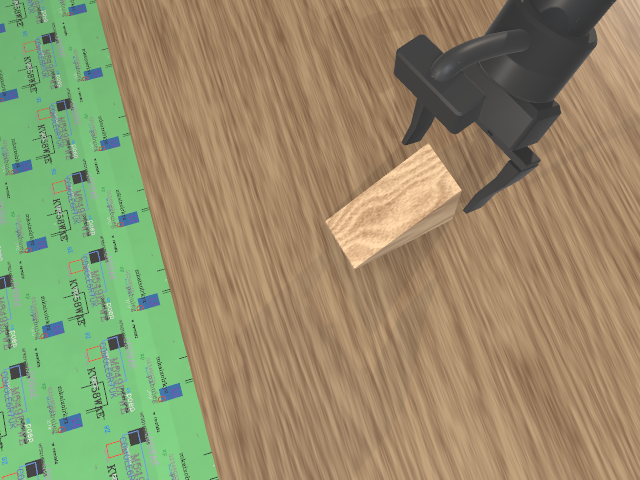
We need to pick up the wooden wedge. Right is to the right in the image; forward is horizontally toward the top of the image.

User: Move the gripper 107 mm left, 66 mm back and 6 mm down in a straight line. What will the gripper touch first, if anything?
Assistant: Nothing
